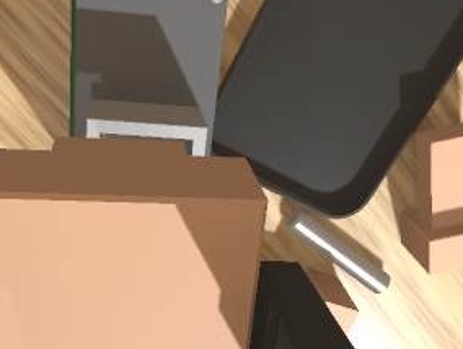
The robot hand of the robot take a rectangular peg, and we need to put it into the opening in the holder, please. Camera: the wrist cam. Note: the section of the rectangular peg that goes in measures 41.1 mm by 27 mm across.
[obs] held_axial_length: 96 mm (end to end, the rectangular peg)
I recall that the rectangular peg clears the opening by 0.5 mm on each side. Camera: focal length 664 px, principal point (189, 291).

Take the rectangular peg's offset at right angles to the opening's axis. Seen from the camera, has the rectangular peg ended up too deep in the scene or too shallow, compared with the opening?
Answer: Too shallow
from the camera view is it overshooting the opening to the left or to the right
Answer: to the left
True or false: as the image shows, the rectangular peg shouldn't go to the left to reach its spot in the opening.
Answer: True
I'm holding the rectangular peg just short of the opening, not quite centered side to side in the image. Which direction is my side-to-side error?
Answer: Leftward.
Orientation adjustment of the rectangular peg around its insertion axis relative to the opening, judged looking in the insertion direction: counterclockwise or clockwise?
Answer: clockwise
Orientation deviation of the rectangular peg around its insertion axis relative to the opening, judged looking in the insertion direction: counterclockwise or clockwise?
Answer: counterclockwise
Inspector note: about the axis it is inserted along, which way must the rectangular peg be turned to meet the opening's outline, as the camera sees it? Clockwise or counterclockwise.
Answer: clockwise
